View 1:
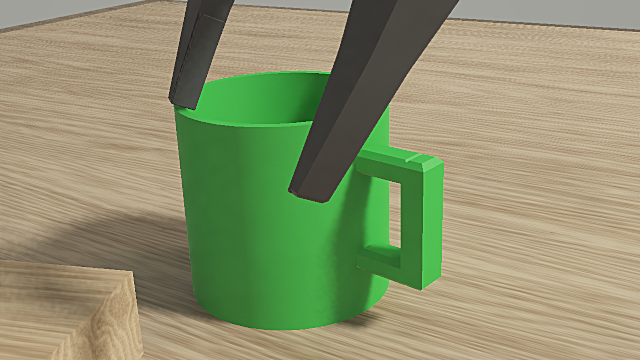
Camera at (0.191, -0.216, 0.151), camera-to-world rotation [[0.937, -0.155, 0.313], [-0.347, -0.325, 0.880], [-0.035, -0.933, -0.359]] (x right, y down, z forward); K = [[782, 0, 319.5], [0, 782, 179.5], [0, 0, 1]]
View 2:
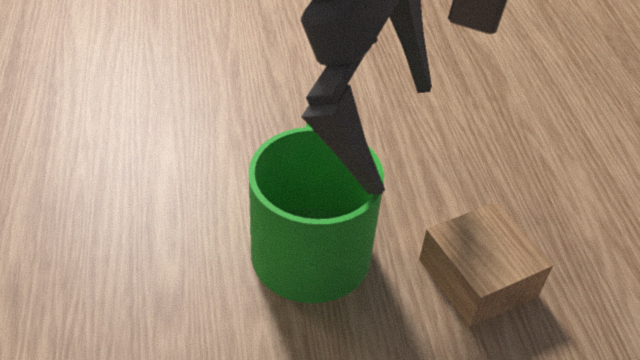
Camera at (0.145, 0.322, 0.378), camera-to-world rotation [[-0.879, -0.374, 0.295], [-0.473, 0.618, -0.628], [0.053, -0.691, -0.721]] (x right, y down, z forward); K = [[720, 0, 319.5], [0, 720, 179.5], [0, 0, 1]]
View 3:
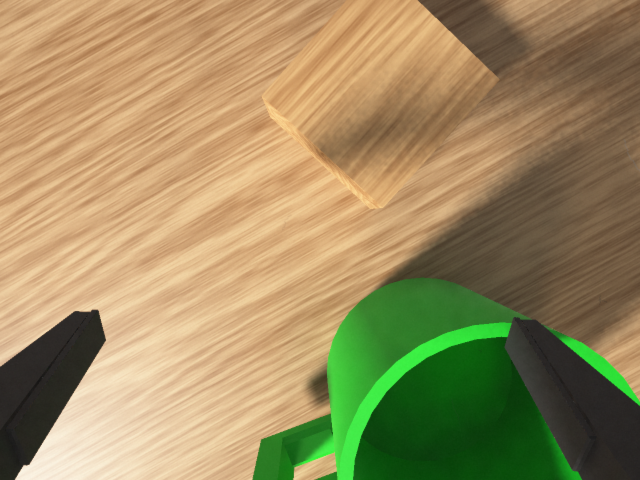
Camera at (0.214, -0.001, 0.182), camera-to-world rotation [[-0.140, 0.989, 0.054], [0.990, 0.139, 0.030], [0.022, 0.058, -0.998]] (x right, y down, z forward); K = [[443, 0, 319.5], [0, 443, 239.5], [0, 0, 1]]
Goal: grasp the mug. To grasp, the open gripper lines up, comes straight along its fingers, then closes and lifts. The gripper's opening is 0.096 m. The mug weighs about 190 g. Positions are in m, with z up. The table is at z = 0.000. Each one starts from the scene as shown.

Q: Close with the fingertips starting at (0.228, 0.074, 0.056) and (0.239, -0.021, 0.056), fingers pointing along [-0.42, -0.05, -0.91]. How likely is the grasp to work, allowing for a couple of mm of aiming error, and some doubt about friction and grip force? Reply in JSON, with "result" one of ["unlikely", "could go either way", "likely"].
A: {"result": "unlikely"}

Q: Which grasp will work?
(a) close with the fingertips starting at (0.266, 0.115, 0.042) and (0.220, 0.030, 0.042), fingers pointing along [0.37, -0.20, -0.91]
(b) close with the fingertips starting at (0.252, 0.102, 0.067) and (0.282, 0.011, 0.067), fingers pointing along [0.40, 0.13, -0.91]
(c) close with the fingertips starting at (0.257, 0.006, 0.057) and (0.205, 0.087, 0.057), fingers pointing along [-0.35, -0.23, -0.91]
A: (b)

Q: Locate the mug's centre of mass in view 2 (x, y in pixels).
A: (313, 214)
